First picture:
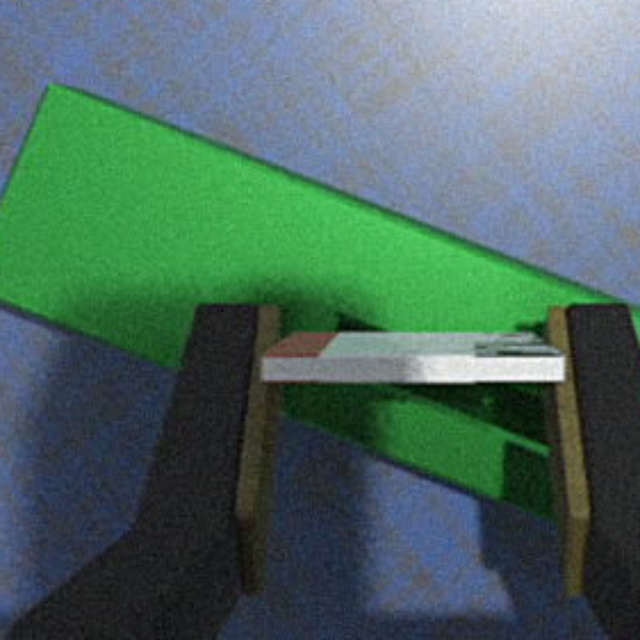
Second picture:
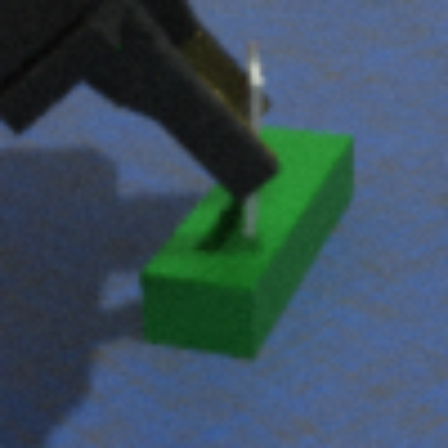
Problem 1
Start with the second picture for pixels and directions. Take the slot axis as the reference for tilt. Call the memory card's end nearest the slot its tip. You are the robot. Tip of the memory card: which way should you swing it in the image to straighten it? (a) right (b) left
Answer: a

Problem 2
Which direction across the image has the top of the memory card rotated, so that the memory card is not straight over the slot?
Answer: Right

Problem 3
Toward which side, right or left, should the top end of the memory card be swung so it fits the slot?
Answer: left

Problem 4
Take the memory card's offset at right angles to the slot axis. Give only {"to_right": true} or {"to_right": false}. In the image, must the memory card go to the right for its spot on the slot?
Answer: {"to_right": false}

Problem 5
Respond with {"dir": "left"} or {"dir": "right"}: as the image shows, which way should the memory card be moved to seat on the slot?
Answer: {"dir": "left"}

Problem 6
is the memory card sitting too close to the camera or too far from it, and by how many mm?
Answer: too far from the camera, 4.1 mm

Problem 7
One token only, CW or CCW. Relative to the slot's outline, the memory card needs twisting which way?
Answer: CW

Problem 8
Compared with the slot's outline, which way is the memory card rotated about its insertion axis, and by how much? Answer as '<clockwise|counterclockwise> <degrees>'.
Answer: counterclockwise 21

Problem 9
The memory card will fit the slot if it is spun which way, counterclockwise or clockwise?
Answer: clockwise
